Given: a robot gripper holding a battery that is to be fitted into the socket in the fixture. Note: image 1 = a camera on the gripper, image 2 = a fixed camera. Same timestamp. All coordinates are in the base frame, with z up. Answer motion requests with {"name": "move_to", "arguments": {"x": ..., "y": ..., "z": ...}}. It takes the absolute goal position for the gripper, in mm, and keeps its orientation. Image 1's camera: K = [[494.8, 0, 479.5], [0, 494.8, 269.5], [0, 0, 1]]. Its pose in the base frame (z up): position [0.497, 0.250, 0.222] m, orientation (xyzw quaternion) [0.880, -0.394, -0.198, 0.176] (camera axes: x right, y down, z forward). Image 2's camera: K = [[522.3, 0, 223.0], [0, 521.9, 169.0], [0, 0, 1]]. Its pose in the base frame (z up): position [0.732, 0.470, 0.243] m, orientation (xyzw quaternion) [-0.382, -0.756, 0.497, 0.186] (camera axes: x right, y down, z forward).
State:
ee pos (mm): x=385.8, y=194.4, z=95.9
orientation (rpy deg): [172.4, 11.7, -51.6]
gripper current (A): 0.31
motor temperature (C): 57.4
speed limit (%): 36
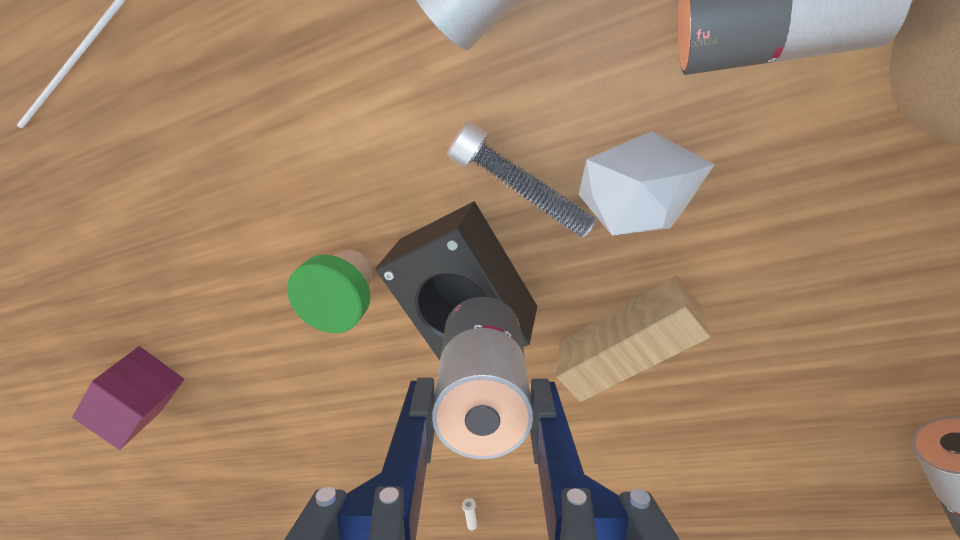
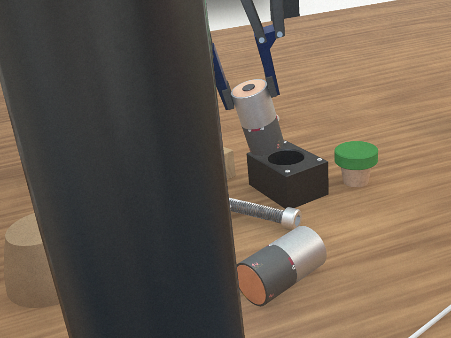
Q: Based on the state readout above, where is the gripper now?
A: x=385.8, y=194.4, z=95.9
